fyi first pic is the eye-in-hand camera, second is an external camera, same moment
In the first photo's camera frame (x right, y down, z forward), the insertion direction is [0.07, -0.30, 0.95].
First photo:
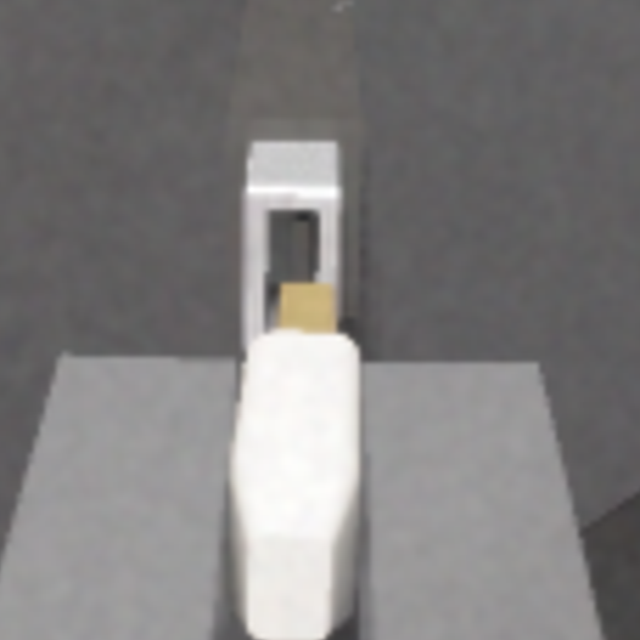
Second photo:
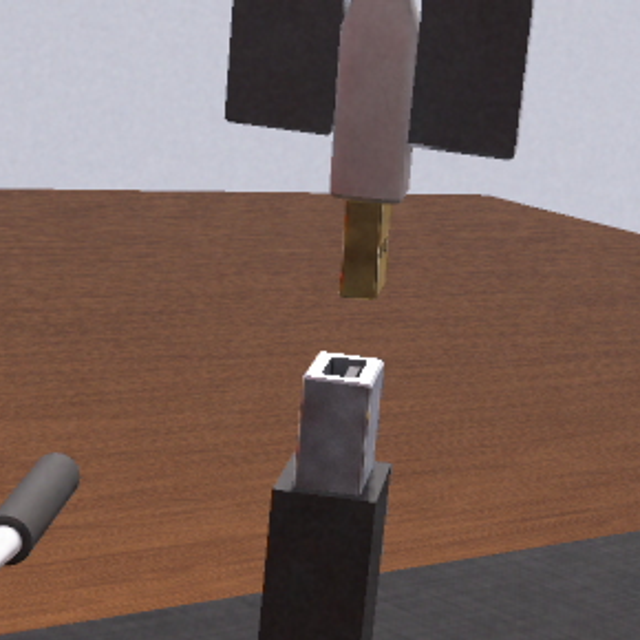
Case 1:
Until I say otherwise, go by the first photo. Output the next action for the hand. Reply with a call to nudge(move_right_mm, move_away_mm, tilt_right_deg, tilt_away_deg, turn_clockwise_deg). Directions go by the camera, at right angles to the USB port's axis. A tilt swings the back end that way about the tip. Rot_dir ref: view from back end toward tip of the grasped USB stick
nudge(-1.5, -2.5, 1, -1, 0)
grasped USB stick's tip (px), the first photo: (306, 347)
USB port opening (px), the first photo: (291, 274)
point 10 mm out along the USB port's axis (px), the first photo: (290, 318)
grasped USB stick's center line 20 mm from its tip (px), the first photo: (298, 459)
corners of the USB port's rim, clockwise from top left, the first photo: (265, 209), (319, 210), (317, 337), (264, 336)
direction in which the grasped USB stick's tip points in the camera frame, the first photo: [0.10, -0.31, 0.95]
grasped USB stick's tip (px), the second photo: (362, 290)
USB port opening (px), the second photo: (344, 367)
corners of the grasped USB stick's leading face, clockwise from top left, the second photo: (349, 281), (384, 284), (375, 301), (338, 297)
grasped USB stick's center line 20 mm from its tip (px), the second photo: (374, 129)
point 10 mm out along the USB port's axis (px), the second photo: (352, 289)
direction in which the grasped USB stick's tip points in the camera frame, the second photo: [-0.11, 0.94, 0.31]
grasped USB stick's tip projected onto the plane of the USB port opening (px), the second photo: (353, 372)
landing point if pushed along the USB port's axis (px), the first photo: (307, 300)
